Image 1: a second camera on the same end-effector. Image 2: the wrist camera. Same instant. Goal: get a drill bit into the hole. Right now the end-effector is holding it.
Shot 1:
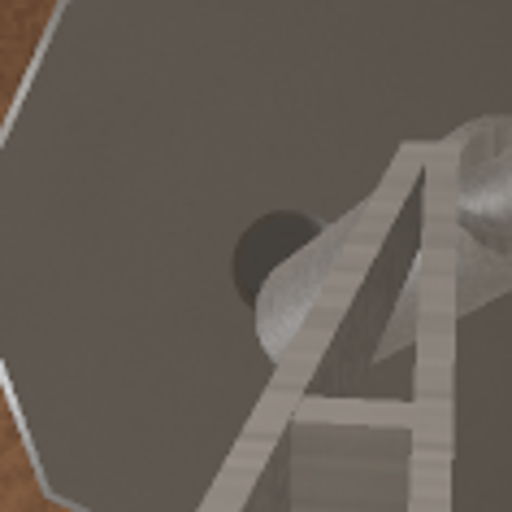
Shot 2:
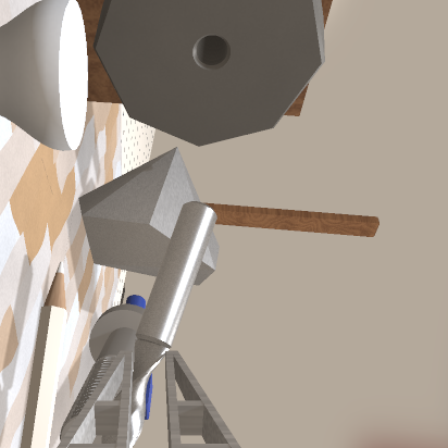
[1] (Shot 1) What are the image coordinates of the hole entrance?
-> [289, 266]
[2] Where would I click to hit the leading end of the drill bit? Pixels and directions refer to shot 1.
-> [314, 321]
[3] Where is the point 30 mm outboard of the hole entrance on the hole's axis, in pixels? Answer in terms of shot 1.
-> [305, 282]
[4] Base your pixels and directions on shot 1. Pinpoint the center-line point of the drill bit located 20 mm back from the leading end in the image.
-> [408, 260]
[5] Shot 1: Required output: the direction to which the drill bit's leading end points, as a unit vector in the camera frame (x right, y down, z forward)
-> [-0.22, 0.25, 0.94]
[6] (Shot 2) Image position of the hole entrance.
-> [211, 52]
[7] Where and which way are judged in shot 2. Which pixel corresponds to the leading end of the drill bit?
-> [200, 209]
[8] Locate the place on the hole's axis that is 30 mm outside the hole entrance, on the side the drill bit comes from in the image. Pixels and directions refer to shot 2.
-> [204, 122]
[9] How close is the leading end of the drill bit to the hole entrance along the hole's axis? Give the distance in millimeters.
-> 62.6 mm
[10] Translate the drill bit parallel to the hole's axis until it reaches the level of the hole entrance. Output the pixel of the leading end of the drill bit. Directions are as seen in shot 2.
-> [215, 49]
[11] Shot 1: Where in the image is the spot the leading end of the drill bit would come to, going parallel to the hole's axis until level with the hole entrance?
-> [277, 276]
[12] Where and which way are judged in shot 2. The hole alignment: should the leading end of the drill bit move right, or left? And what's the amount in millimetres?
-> 1.2 mm left
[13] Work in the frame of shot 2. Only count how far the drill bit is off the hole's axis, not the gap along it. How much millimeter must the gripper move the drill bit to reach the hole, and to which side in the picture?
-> 1.2 mm to the left
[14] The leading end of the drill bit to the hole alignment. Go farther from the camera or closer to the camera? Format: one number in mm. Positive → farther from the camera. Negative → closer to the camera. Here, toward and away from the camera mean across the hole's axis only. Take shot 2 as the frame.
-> +1.0
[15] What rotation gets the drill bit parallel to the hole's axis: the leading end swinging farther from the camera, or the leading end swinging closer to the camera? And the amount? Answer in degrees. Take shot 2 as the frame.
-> 16° farther
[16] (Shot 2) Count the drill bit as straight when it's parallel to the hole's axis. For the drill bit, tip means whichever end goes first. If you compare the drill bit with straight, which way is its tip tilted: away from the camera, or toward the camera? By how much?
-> Toward the camera, 16 degrees
